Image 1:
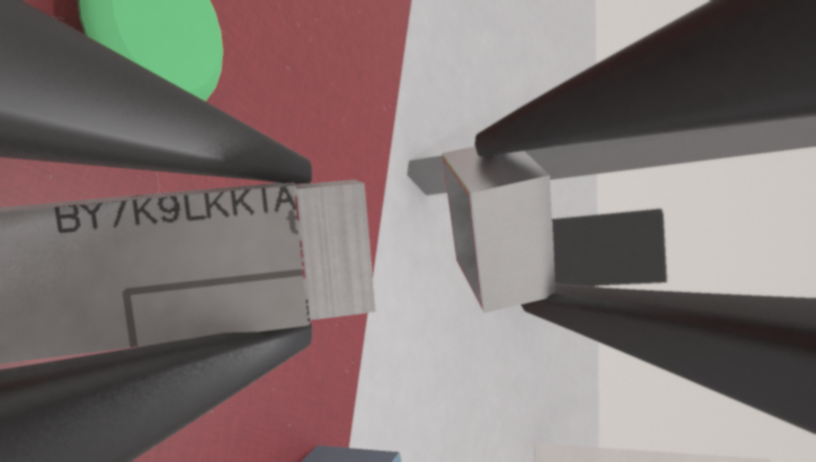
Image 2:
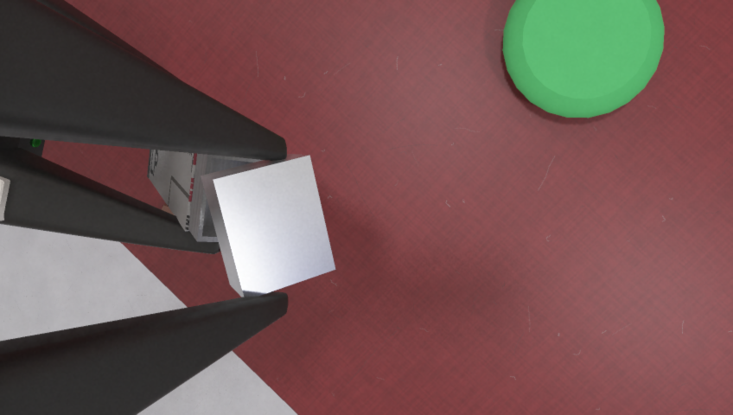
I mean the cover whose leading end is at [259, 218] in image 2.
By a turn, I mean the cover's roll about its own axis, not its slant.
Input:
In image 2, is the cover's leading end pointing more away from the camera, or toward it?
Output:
away
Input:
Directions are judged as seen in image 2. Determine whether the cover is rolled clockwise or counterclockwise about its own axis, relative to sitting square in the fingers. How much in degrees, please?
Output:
counterclockwise, 15 degrees
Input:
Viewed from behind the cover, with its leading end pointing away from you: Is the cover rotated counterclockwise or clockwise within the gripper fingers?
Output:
counterclockwise
